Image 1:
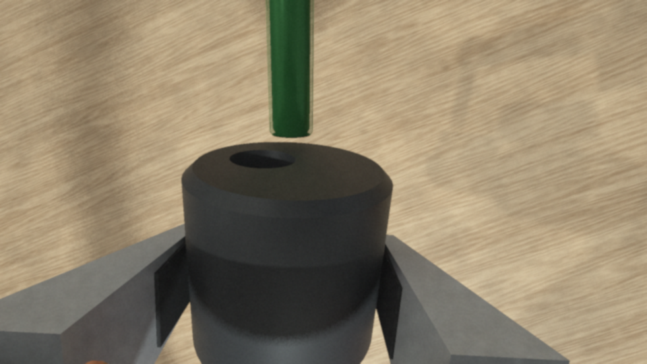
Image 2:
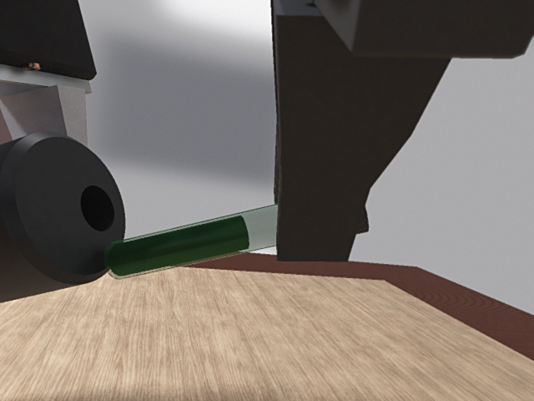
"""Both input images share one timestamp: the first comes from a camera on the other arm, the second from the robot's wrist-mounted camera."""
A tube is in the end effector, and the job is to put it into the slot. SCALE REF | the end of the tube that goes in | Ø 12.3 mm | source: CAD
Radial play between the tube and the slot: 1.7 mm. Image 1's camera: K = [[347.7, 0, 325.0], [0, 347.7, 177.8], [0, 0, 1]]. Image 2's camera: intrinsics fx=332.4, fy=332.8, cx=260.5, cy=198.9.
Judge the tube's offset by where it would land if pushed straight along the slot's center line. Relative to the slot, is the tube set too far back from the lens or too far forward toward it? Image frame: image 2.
Too far forward toward the lens, 2.2 mm.
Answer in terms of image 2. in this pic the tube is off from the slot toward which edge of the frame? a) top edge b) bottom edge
b
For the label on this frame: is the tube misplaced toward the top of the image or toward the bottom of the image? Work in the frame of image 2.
Bottom
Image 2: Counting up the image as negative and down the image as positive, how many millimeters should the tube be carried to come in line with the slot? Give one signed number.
-18.0 mm
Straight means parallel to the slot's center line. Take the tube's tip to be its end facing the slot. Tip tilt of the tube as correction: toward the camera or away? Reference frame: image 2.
As correction, the tip should be tilted 3° away from the camera.
